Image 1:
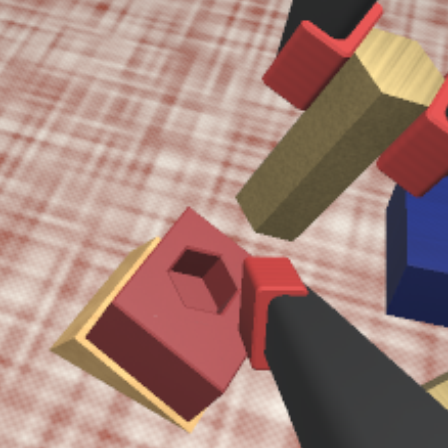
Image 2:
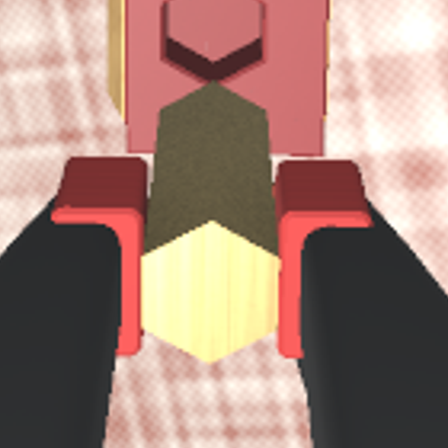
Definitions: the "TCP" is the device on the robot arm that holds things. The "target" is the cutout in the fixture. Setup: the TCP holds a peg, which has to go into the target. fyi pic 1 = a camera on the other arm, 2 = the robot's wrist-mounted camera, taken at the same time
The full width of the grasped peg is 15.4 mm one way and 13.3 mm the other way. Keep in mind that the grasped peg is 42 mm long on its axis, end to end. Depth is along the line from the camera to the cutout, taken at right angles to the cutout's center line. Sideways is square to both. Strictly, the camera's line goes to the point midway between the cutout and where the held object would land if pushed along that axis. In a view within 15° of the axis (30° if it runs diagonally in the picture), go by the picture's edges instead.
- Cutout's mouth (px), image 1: (204,279)
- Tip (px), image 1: (272,207)
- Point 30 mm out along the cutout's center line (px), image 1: (265,211)
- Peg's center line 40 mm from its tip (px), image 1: (393,73)
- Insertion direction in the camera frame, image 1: [-0.30, 0.55, 0.78]
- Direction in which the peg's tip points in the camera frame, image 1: [-0.30, 0.55, 0.78]
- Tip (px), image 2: (212,139)
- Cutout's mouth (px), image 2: (213,32)
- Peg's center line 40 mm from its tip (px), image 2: (210,285)
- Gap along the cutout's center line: 35 mm
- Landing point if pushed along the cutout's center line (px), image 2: (214,51)
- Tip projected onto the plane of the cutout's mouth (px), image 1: (198,288)
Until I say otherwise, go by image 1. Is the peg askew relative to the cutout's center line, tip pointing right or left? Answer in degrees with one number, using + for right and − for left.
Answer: 0.0
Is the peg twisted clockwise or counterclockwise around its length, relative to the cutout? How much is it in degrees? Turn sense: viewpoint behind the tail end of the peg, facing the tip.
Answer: Clockwise, 0.2°
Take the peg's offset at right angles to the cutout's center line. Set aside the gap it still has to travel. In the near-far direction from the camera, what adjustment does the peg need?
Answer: Move it farther from the camera.
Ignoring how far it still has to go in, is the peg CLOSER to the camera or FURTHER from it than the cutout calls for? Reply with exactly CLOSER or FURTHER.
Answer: CLOSER
